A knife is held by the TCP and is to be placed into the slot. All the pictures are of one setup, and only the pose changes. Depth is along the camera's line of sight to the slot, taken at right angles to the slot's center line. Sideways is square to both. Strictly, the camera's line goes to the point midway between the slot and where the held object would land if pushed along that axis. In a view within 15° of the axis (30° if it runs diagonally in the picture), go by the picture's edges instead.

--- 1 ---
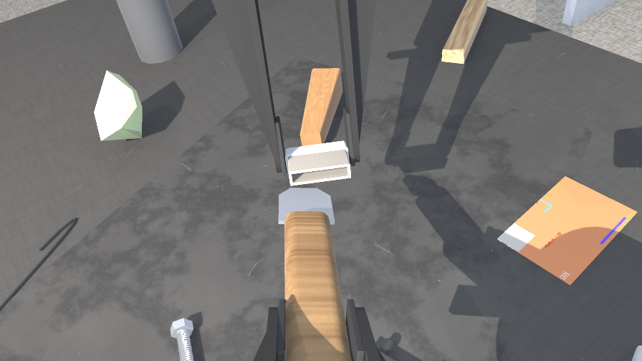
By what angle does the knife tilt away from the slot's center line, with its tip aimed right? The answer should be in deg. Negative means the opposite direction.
0
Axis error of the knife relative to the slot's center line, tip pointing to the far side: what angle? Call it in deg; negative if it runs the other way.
-3
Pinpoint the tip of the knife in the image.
(303, 188)
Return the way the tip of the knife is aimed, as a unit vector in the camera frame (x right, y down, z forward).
[-0.07, -0.47, 0.88]

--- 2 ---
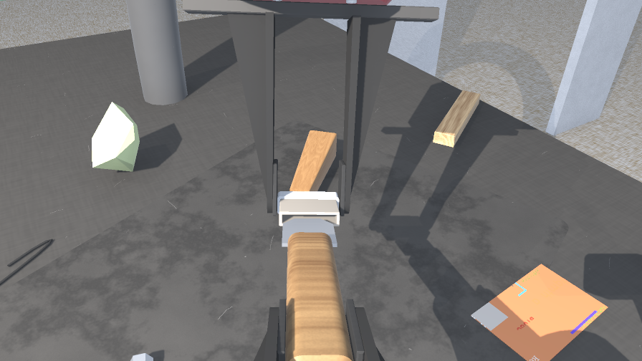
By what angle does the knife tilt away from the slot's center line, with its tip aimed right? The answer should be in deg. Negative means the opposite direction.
0
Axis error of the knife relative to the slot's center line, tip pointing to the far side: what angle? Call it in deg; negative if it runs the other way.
0
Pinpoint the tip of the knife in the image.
(307, 219)
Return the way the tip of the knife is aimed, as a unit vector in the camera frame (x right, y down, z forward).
[-0.06, -0.30, 0.95]

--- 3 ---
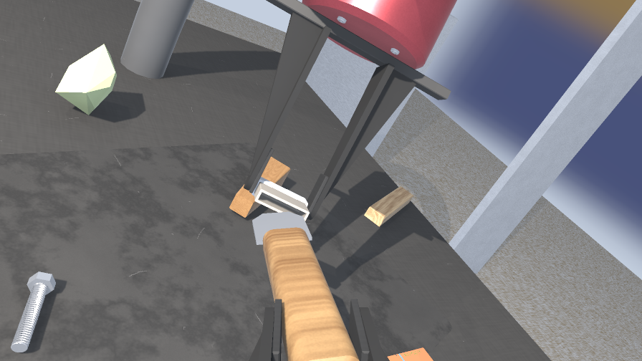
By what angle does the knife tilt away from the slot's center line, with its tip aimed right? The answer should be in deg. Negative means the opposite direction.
-3
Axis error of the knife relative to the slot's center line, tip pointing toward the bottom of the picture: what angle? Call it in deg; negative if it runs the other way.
-8
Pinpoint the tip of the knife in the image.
(275, 213)
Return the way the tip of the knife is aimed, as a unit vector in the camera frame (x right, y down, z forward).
[-0.21, -0.33, 0.92]

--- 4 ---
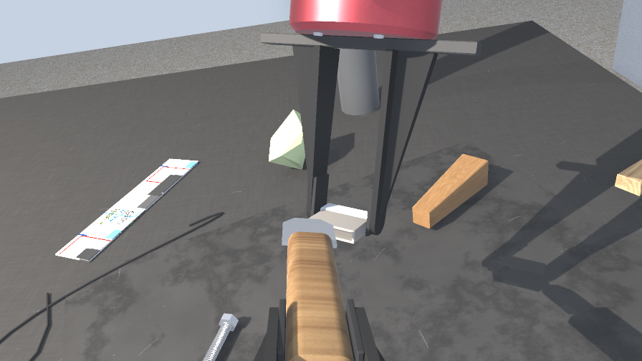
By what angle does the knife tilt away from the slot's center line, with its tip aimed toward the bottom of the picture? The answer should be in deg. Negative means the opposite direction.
-20
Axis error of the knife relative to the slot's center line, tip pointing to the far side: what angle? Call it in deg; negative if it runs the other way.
25
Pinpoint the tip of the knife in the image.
(307, 219)
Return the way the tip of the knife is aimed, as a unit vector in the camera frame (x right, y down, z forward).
[-0.06, -0.30, 0.95]

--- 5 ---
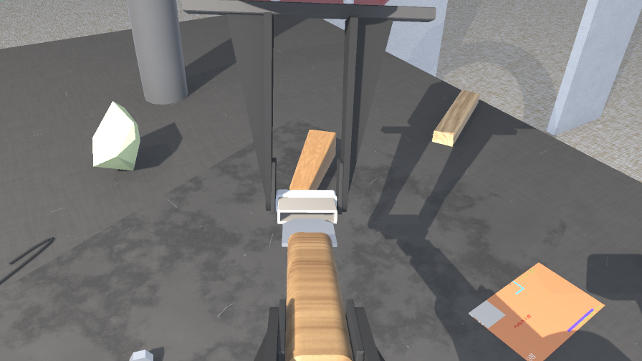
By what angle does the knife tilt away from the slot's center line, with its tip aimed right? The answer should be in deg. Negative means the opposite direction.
0
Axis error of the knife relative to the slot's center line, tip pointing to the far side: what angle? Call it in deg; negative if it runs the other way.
0
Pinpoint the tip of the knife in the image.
(307, 219)
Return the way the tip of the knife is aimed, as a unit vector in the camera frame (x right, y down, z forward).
[-0.06, -0.30, 0.95]
